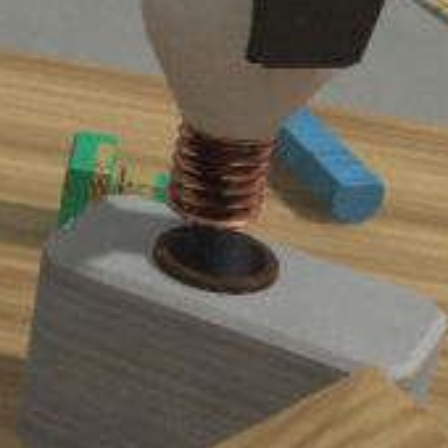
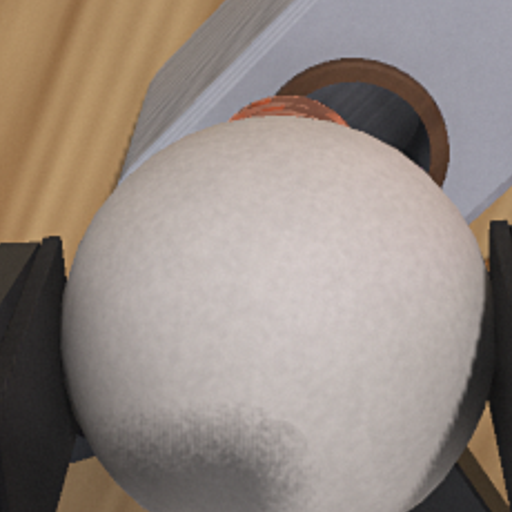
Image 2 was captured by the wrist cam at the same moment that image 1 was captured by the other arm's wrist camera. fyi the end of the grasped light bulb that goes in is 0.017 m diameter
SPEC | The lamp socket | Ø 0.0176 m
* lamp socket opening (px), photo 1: (217, 253)
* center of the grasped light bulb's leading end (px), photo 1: (212, 208)
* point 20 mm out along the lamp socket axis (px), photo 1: (238, 146)
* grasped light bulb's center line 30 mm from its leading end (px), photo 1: (243, 47)
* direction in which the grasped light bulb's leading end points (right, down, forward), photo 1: [-0.17, 0.91, 0.38]
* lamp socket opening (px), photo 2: (352, 157)
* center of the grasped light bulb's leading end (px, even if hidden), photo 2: (287, 165)
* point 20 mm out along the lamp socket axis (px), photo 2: (356, 230)
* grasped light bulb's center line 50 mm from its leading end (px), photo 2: (275, 402)
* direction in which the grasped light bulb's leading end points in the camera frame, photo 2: [0.00, -0.42, 0.91]
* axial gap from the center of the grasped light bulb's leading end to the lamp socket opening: 4.8 mm
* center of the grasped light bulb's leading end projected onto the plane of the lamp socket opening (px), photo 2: (287, 149)
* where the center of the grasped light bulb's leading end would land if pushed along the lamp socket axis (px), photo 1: (207, 233)
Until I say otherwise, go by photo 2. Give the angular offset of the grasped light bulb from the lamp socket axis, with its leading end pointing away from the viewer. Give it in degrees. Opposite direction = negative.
0
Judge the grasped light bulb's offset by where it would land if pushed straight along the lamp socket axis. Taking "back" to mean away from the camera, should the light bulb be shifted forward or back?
back
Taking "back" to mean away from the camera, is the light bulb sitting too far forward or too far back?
too far forward
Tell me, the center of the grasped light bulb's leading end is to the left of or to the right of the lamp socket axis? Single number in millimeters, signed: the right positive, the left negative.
-7.2
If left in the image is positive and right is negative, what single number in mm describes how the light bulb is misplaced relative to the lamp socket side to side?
+7.2 mm
